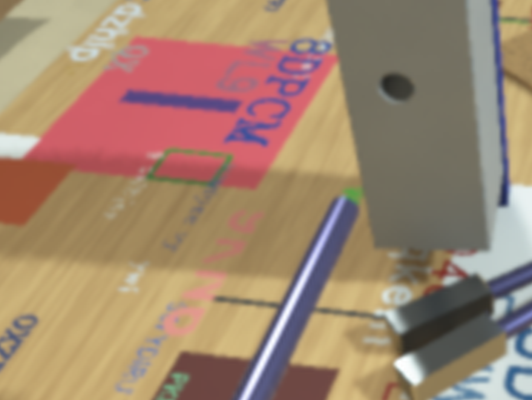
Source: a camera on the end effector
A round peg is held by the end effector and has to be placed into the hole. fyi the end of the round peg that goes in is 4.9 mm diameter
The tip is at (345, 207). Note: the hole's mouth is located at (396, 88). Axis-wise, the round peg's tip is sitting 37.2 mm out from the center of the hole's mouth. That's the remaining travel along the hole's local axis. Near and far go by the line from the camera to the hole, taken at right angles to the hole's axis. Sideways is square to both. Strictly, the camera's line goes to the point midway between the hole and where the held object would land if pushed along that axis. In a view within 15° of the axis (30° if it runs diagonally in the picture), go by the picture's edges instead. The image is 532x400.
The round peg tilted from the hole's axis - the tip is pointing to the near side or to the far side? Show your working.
Tip at (345, 207)
30 mm back along its center line: (275, 352)
If it were straight, that would be at (300, 346)
The difference has a component of 13.2 px to the far side
At about 4.52 px/mm, that's 13.2 / 4.52 = 2.9 mm
Its back end leans asin(2.9 / 30) = 6° that way, so its tip points to the near side
Answer: Near side
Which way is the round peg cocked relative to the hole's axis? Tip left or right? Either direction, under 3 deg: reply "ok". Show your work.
Tip at (345, 207)
30 mm back along its center line: (275, 352)
If it were straight, that would be at (300, 346)
The difference has a component of 22.3 px left
At about 7.4 px/mm, that's 22.3 / 7.4 = 3.0 mm
Its back end leans asin(3.0 / 30) = 6° that way, so its tip points right
Answer: Right
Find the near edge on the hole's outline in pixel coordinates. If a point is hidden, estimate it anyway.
(401, 75)
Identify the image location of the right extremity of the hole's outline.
(412, 93)
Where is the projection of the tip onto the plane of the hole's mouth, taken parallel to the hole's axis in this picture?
(386, 81)
